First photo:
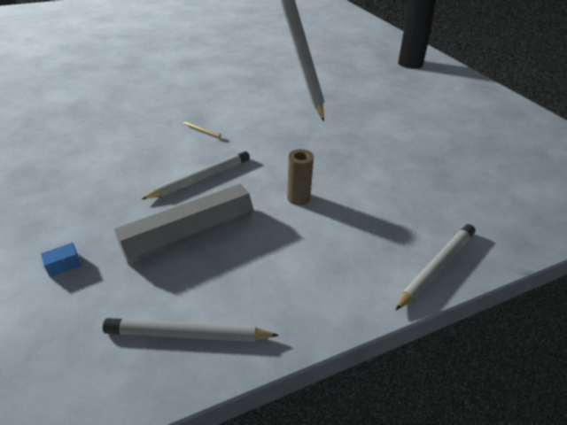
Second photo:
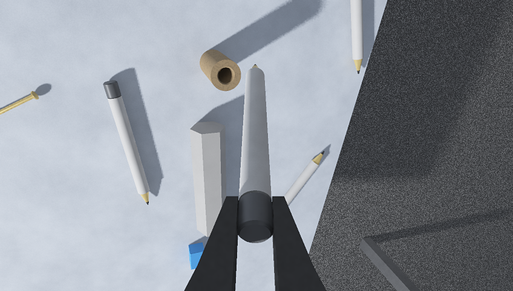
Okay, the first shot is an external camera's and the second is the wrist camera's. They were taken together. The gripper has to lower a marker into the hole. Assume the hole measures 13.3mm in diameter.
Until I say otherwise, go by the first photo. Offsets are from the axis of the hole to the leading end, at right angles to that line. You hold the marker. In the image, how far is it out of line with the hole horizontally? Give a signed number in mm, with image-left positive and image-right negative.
-19.8 mm
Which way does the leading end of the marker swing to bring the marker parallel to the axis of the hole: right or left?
Left
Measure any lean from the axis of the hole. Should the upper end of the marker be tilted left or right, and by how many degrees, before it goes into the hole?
Right, 21 degrees
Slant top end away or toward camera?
toward
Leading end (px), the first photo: (323, 121)
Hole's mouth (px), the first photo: (301, 155)
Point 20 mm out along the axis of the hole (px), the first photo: (302, 139)
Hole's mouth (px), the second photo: (226, 75)
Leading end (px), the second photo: (255, 64)
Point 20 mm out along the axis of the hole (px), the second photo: (232, 81)
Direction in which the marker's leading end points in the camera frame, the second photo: [0.00, -0.62, 0.79]
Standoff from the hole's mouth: 41.2 mm
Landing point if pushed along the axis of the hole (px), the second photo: (239, 55)
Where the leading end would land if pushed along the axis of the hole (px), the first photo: (320, 156)
